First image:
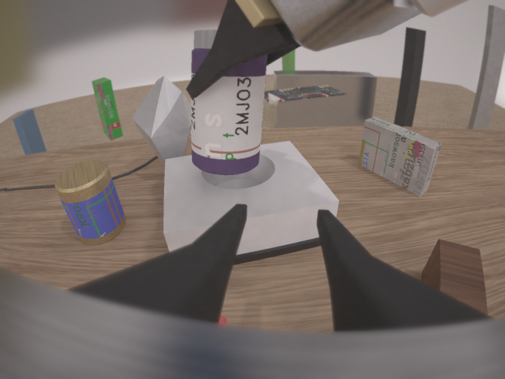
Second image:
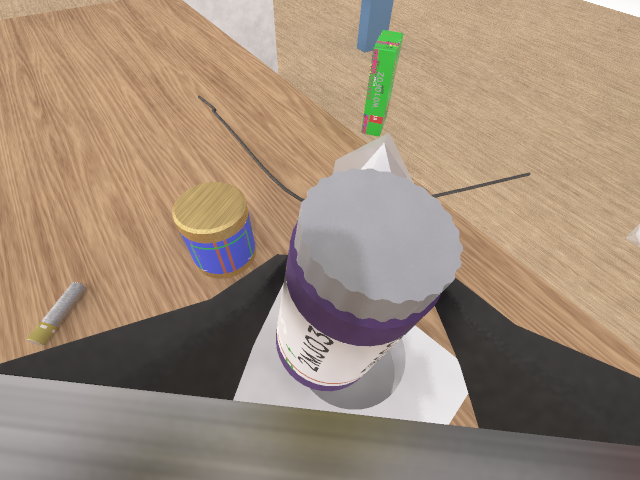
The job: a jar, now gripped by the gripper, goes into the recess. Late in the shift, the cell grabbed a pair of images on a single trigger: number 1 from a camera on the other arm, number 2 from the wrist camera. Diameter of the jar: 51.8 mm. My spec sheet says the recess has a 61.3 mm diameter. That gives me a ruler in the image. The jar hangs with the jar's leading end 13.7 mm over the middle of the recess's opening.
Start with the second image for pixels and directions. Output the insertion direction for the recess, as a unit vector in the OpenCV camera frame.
[-0.03, 0.62, 0.79]

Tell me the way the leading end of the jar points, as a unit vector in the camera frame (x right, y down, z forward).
[-0.17, 0.58, 0.80]

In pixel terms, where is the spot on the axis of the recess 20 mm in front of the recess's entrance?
(354, 335)

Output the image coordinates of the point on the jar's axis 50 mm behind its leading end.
(346, 297)

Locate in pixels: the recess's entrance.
(350, 349)

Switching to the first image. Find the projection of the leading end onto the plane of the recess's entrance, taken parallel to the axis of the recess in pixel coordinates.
(226, 176)

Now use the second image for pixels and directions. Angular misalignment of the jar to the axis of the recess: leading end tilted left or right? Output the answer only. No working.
left

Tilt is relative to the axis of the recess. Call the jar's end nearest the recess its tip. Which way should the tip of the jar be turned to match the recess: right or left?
Right

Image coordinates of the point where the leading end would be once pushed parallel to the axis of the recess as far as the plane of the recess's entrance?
(324, 348)

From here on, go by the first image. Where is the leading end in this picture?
(225, 161)

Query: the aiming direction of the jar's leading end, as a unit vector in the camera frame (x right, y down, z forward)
[-0.06, 0.87, 0.48]

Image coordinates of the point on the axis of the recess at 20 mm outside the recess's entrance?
(236, 146)

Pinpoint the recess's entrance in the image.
(238, 168)

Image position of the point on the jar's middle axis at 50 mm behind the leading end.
(227, 97)

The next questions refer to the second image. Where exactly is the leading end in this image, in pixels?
(324, 339)

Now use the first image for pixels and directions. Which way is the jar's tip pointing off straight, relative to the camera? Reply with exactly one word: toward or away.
toward

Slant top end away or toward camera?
toward

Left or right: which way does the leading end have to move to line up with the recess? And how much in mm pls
right, 9.7 mm

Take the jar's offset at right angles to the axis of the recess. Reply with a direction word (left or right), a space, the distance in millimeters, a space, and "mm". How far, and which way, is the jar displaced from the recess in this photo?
left 9.7 mm
